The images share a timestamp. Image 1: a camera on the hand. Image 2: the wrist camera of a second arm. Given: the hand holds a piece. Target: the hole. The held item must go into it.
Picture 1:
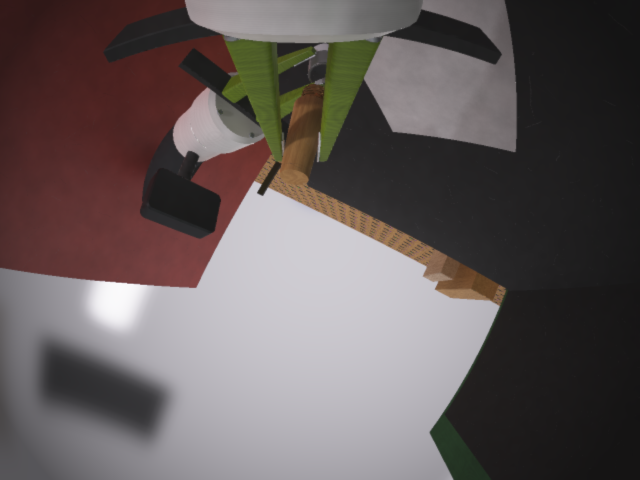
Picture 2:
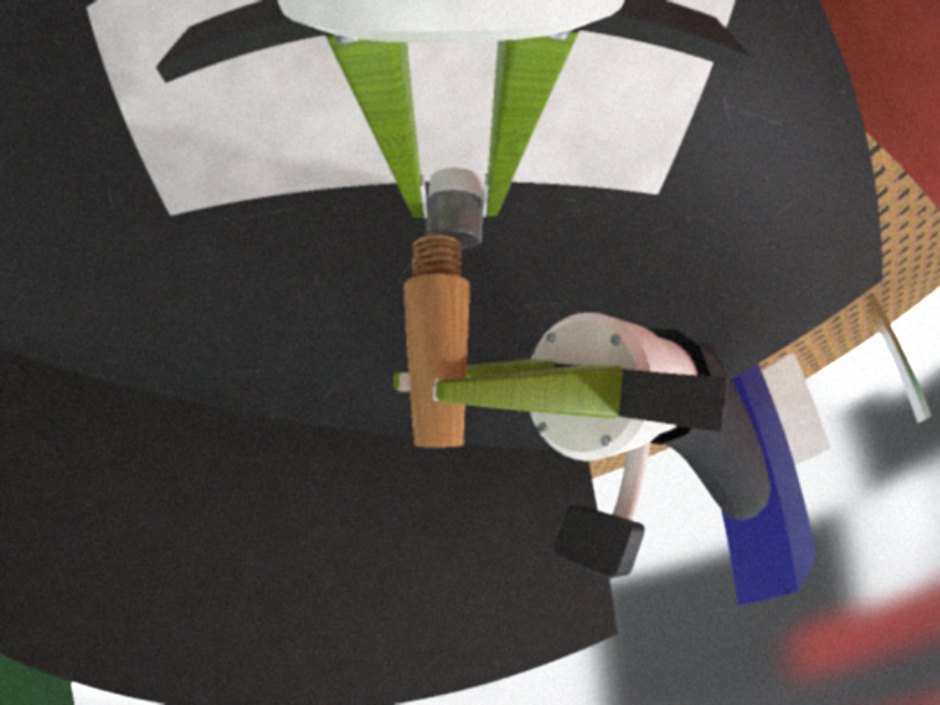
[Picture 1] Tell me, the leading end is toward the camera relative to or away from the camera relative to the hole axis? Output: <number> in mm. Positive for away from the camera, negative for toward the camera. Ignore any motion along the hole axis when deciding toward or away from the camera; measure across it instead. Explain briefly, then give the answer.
Picture 1: leading end at [315, 93], hole at [324, 75]
Picture 2: leading end at [436, 244], hole at [452, 240]
Let g be the gap along the axis, d the offset away from picture 1's camera, and s the offset to the right in picture 1
s ≈ -5.0 mm
In picture 1 it looks 11.2 mm out along the axis: 0.59 g + 0.81 d + 0.02 s = 11.2
In picture 2 it looks 1.8 mm out along the axis: 0.94 g - 0.2 d + 0.27 s = 1.8
Solving: g = 5.5 mm, d = 10.0 mm
So: +10.0

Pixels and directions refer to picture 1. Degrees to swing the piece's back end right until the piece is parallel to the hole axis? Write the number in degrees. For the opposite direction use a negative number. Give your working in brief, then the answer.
Leading end at [315, 93]
50 mm back along its center line: [298, 156]
If it were straight, that would be at [311, 157]
The difference has a component of 12.7 px left
At about 2.0 px/mm, that's 12.7 / 2.0 = 6.4 mm
Its back end leans asin(6.4 / 50) = 7° that way, so its leading end points right
So: +7

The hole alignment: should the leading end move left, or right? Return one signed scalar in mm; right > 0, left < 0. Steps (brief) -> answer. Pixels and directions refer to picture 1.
Leading end at [315, 93], hole at [324, 75]
Gap along the axis ≈ 5.4 mm
Pushed straight in, it lands at [315, 87]
Its miss has a component of 8.2 px left
Scale that way ≈ 1.66 px/mm
Offset = 8.2 / 1.66 = 4.9 mm
So: +4.9
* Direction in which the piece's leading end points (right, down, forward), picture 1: [0.15, -0.94, 0.30]
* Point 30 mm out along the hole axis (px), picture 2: [447, 324]
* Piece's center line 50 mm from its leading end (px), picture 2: [437, 402]
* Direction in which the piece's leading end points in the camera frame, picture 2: [-0.02, -0.99, 0.16]
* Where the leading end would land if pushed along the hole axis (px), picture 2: [438, 229]
